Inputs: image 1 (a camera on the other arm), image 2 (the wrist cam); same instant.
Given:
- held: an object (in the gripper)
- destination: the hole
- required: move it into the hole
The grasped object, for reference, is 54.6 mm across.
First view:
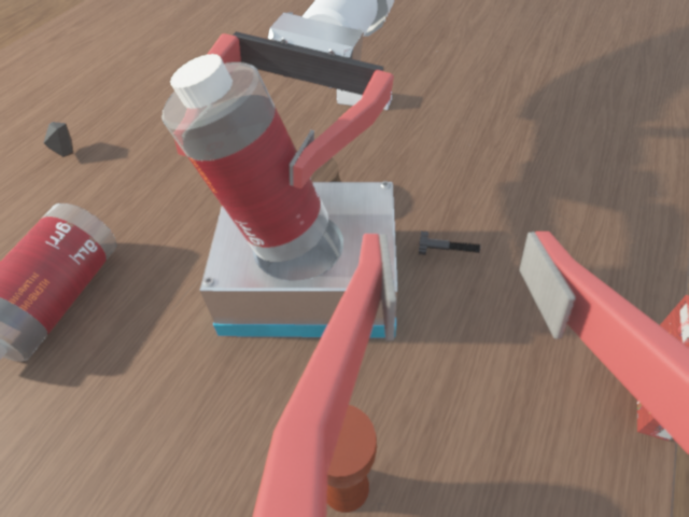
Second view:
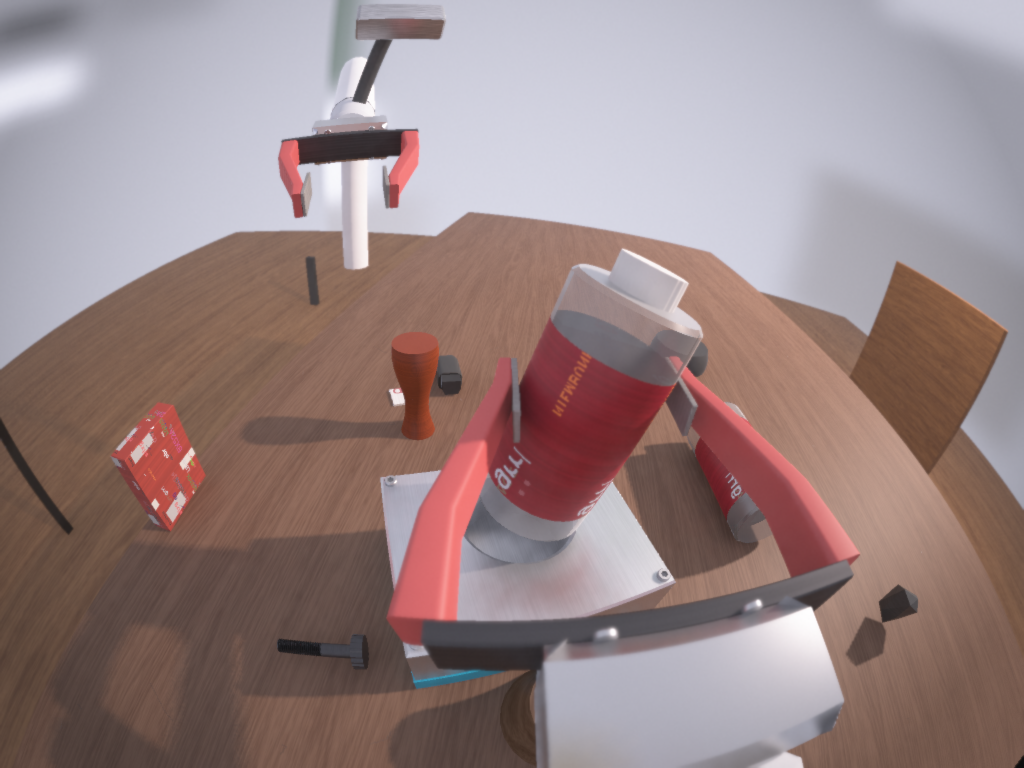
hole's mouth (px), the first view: (298, 244)
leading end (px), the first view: (290, 231)
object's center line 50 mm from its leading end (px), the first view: (257, 175)
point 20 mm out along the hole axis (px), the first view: (294, 224)
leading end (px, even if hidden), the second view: (529, 498)
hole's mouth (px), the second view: (517, 512)
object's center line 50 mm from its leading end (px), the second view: (575, 419)
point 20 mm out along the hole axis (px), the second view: (522, 486)
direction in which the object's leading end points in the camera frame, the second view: [-0.35, 0.82, 0.45]
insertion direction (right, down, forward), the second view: [-0.09, 0.84, 0.54]
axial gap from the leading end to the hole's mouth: 11.9 mm
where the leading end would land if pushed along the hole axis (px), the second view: (526, 513)
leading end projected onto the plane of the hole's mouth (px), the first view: (292, 242)

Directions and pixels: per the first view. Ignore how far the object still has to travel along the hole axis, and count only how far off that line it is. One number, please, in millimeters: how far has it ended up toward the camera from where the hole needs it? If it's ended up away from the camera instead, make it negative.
-2.5 mm

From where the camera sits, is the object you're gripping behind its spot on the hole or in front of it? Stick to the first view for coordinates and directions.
Behind

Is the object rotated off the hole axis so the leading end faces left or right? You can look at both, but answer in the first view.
right

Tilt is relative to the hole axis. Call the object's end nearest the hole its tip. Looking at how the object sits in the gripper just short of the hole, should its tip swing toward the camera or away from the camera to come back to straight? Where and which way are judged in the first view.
Its tip should swing 4° away from the camera.

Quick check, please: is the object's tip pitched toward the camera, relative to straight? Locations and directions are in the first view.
Yes

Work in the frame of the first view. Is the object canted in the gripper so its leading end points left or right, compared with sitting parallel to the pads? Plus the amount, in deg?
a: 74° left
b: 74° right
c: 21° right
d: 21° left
c
